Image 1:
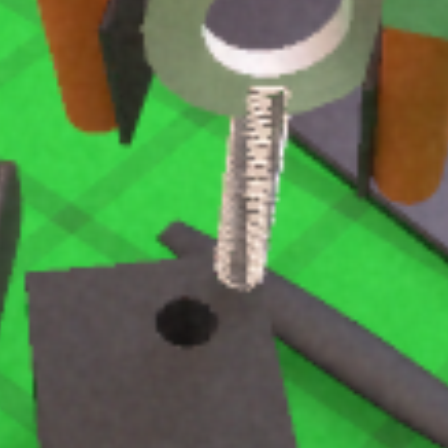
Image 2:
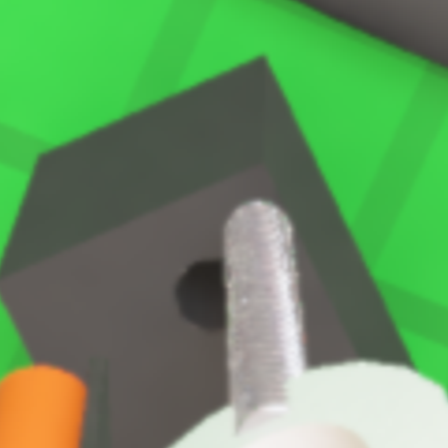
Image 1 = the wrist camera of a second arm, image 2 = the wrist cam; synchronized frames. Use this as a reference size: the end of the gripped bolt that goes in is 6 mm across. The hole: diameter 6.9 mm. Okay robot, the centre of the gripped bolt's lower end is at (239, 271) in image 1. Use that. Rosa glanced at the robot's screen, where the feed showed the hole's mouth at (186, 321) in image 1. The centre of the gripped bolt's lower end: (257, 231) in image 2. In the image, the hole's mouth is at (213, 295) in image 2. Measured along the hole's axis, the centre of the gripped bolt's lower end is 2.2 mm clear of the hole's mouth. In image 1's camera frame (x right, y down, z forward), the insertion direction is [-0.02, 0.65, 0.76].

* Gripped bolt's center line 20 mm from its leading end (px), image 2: (267, 355)
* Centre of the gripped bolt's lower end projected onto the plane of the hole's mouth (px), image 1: (238, 283)
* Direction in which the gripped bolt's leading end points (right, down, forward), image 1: [-0.06, 0.64, 0.77]
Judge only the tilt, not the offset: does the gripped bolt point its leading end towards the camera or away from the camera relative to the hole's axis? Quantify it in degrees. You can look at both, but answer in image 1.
1° away
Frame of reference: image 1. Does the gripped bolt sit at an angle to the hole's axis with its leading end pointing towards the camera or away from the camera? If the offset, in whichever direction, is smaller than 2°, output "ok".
ok
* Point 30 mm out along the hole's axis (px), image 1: (192, 134)
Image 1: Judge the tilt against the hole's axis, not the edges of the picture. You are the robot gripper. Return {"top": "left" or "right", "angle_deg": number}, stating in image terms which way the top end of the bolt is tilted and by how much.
{"top": "right", "angle_deg": 3}
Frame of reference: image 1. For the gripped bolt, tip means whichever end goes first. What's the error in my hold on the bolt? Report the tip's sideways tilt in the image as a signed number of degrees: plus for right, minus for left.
-3°
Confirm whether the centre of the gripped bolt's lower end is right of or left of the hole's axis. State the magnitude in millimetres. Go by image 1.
5.7 mm right
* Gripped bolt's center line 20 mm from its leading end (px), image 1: (255, 150)
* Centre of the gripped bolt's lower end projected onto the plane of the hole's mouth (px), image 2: (258, 219)
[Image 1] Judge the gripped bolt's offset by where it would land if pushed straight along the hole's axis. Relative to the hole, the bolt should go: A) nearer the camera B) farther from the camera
A
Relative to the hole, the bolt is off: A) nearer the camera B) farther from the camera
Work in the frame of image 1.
B
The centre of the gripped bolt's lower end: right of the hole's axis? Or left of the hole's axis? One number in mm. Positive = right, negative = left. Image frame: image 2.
3.7
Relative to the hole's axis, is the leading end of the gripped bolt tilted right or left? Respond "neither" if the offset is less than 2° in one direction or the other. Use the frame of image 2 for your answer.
Left
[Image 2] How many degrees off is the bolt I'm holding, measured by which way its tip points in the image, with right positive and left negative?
-3°
